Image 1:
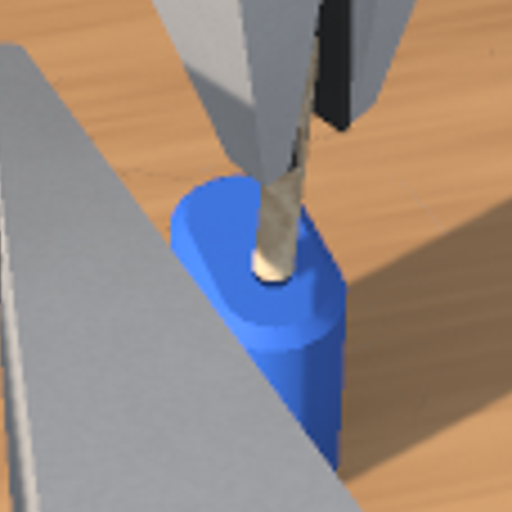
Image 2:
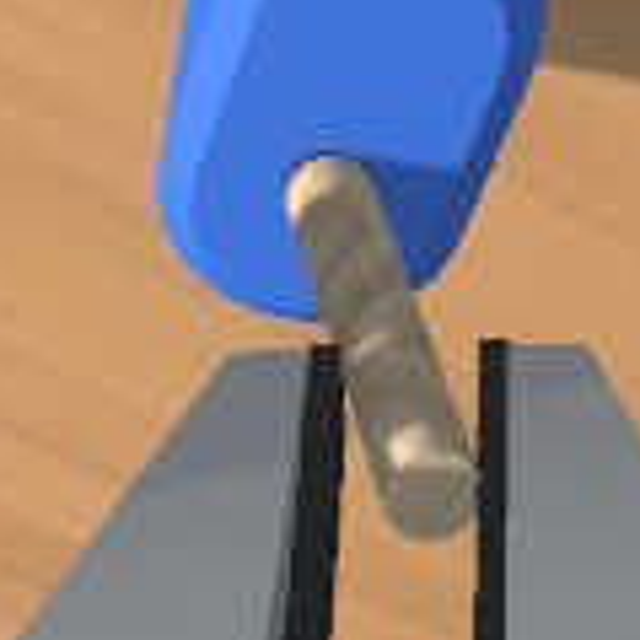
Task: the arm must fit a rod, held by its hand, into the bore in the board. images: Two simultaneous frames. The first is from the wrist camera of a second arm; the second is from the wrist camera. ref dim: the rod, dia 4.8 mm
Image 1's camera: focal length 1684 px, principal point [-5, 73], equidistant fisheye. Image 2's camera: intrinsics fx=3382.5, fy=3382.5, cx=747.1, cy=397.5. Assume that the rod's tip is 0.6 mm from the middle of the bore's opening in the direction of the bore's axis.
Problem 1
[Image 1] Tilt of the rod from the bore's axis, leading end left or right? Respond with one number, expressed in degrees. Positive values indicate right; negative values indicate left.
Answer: -5

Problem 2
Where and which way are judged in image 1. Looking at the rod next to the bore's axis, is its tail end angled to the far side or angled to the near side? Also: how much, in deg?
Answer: Far side, 11 degrees

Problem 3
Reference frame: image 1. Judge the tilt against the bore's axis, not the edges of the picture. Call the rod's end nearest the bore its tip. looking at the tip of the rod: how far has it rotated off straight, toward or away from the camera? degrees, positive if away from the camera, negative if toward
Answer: -11°

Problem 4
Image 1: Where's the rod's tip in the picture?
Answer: [273, 267]

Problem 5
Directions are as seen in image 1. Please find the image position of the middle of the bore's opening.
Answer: [274, 271]

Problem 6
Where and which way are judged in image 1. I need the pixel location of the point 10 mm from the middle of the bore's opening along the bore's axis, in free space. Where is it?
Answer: [273, 214]

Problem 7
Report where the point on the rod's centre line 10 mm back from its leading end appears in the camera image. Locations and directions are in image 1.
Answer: [281, 199]

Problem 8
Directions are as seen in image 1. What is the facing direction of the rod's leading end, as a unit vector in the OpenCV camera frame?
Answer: [0.01, 0.84, 0.54]

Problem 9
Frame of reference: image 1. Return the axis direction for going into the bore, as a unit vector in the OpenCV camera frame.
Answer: [0.13, 0.72, 0.68]

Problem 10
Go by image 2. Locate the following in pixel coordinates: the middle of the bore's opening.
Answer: [332, 191]

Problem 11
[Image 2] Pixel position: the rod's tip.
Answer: [330, 196]

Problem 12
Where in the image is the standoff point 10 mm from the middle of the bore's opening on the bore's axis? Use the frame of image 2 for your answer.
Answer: [323, 292]

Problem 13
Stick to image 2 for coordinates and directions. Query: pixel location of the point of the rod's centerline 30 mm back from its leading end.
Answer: [429, 484]

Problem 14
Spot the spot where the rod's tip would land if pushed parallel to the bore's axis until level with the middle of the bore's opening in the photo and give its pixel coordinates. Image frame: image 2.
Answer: [331, 189]

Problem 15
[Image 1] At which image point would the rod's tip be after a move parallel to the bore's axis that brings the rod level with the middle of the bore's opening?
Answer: [273, 271]
